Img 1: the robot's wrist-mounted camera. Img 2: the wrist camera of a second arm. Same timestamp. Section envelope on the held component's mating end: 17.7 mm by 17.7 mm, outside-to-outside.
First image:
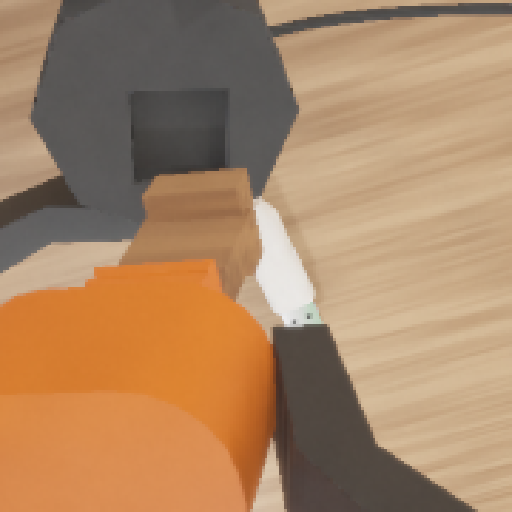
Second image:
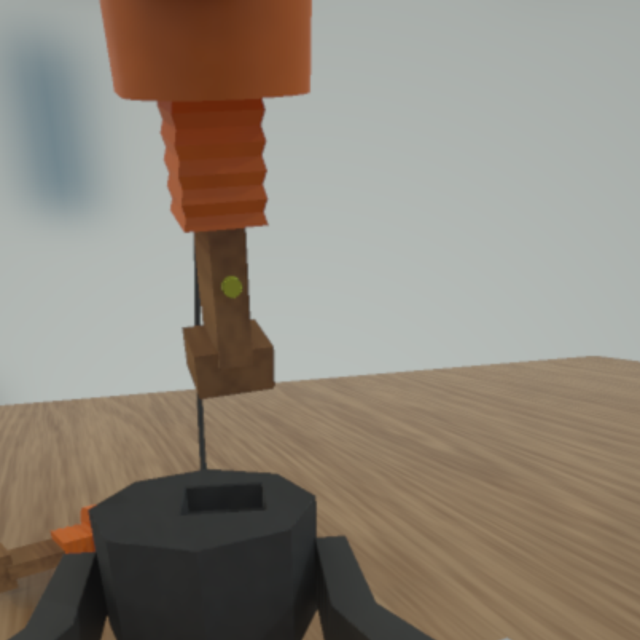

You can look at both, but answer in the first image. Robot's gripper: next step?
Swing the held component's tail end 16° to the right, pivoting on its tip. Roll it 11° clockwise, as seen from its tail end. Shift the held component 4.8 mm to the left and 3.9 mm nearer to the camera. Then guide it straight in.

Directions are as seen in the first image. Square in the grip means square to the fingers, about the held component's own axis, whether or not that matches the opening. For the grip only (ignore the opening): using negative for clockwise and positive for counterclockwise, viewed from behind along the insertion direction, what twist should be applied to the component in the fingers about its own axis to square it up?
-11°
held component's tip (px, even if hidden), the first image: x=211, y=212
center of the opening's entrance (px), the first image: x=179, y=137
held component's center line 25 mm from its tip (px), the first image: x=178, y=277
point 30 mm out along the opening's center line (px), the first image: x=184, y=201
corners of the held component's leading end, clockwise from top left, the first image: x=160, y=175, x=245, y=167, x=261, y=247, x=179, y=253
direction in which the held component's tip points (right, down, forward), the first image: [0.19, -0.55, 0.81]
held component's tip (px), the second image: x=229, y=378
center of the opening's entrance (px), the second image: x=223, y=497
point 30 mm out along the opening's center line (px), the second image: x=213, y=374
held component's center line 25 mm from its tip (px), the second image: x=220, y=266
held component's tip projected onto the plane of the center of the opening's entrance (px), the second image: x=237, y=489
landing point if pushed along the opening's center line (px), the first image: x=203, y=151
